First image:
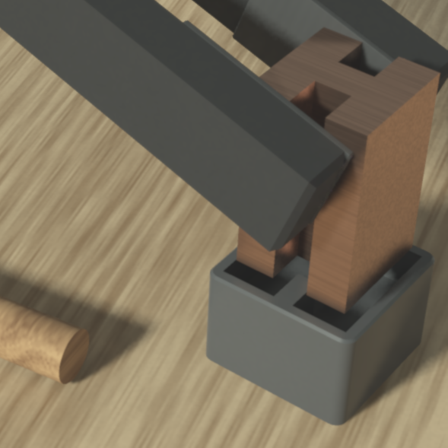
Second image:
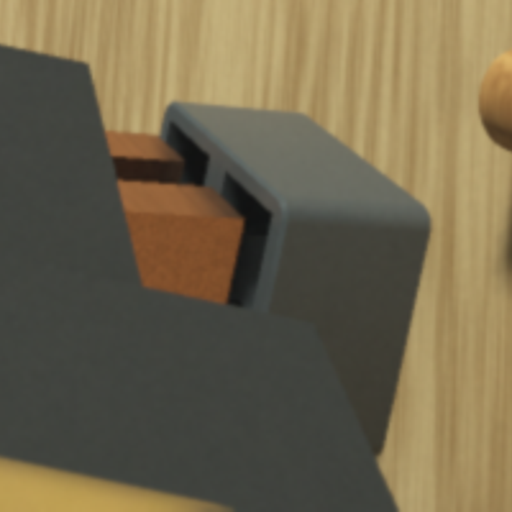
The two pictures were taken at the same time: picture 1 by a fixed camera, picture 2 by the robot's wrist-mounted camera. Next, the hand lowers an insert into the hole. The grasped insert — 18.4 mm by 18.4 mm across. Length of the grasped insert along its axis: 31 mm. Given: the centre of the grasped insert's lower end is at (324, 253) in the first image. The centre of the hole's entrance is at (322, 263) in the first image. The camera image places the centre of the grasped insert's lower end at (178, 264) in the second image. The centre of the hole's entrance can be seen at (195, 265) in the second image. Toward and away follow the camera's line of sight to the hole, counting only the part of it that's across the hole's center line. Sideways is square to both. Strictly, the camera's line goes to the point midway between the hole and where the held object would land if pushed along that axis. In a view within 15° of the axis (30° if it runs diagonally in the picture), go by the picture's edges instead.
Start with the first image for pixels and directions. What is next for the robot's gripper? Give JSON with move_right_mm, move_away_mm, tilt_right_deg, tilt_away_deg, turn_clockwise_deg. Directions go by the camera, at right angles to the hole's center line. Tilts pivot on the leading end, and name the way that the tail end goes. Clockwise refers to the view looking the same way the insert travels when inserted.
{"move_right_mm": -0.1, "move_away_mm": 0.0, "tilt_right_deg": 0, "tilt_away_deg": 0, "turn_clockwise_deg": 0}
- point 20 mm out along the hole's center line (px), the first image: (334, 153)
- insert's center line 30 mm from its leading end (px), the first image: (344, 82)
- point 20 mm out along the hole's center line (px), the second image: (13, 256)
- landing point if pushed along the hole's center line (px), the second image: (195, 265)
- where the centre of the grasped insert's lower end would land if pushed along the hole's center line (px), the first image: (323, 264)
